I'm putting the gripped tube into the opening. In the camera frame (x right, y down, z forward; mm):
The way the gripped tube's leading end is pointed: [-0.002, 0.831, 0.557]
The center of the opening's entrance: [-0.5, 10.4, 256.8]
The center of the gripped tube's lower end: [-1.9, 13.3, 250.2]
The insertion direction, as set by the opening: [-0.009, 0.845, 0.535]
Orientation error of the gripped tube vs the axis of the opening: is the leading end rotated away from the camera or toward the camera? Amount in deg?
Away, 2°
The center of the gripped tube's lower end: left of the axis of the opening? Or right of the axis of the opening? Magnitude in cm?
Left, 0.1 cm
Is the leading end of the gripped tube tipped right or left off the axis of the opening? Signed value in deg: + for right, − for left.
0
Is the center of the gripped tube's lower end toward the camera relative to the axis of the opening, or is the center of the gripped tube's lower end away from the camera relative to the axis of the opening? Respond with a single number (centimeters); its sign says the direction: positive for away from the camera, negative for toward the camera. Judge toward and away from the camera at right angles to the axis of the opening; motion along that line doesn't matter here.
-0.7
